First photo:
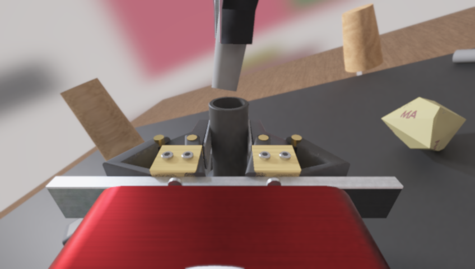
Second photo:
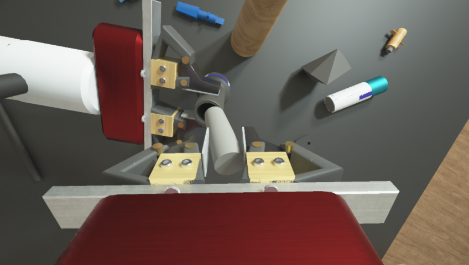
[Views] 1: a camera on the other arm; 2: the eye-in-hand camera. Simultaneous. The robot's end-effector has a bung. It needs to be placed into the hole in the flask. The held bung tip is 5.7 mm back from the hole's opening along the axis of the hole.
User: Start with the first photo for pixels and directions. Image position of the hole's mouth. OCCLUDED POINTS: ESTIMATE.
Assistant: (228,102)

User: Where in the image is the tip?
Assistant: (224,89)

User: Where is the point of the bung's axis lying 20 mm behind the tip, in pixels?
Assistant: (230,48)

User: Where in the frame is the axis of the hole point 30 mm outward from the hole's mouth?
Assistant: (227,38)

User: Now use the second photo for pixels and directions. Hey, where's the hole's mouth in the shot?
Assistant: (207,114)

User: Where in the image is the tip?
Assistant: (214,114)

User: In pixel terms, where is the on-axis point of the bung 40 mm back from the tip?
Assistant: (228,157)

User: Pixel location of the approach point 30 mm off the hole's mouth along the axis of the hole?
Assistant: (202,134)

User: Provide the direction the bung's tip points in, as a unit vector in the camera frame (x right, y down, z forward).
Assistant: [-0.25, -0.61, 0.75]

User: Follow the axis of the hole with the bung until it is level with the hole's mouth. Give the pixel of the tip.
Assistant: (214,111)

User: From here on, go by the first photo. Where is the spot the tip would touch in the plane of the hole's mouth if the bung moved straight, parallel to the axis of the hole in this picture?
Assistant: (224,99)

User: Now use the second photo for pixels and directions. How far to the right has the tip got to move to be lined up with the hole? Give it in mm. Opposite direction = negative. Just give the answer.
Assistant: -4.2

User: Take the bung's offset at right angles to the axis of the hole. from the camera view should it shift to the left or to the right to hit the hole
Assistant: to the left

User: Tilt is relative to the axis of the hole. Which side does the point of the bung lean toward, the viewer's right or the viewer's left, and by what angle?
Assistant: The viewer's left, 17°

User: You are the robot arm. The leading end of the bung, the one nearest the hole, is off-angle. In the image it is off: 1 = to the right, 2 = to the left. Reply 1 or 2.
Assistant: 2

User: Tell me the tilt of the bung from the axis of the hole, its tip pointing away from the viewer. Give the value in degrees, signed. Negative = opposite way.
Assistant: -9

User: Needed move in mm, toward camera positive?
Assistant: -2.8 mm

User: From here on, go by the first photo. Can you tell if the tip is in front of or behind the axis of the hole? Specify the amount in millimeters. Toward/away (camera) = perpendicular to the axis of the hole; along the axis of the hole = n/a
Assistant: behind, 4.5 mm

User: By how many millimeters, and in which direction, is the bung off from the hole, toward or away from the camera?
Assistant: 4.5 mm away from the camera
